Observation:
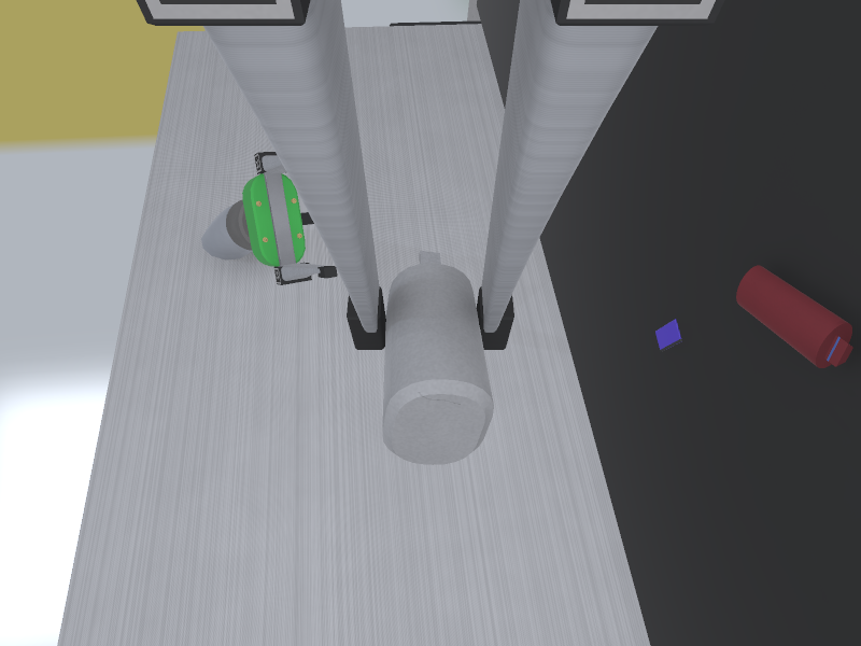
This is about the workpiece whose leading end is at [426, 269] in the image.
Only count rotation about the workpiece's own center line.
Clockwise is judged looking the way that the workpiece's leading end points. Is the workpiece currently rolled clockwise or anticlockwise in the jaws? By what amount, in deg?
clockwise, 9°
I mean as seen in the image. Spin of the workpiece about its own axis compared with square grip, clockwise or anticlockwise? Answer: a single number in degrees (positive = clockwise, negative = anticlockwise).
+9
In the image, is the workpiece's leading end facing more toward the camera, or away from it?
away
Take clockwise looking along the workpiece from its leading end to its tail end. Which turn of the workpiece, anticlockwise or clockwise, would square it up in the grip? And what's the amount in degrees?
clockwise, 9°
